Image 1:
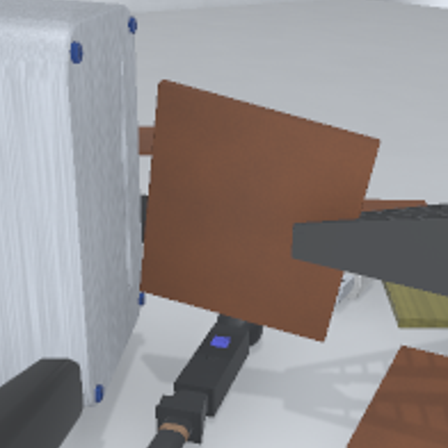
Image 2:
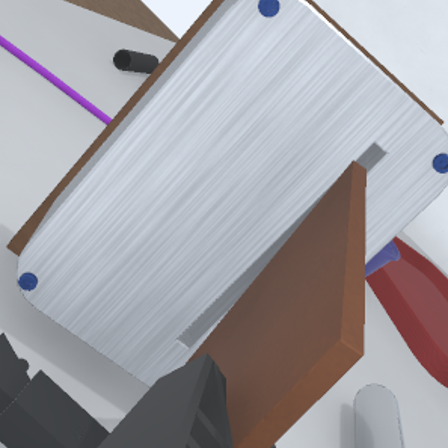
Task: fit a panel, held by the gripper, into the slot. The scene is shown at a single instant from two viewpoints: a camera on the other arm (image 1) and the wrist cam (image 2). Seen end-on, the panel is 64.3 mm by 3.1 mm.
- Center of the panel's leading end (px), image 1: [149, 193]
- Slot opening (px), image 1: [125, 180]
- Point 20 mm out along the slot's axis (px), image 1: [201, 185]
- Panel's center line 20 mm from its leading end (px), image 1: [221, 213]
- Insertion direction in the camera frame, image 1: [-0.99, -0.06, -0.09]
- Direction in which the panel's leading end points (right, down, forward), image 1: [-0.96, -0.27, 0.00]
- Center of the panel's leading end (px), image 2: [267, 275]
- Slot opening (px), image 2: [276, 252]
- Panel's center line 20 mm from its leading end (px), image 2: [250, 331]
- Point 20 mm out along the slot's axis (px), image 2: [286, 303]
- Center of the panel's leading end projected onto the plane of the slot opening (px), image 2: [265, 260]
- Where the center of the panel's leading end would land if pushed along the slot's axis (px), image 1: [125, 192]
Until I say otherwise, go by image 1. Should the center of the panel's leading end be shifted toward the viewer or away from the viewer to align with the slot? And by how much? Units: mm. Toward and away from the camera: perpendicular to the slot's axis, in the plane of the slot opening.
0 mm
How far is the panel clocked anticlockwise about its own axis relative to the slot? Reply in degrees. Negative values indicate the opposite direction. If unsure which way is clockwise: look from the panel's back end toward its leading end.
+8
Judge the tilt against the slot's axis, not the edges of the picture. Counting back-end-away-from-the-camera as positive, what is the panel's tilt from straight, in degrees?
-6 degrees
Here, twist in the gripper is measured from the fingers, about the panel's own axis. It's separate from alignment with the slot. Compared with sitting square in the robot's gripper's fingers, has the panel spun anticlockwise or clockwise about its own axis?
Anticlockwise
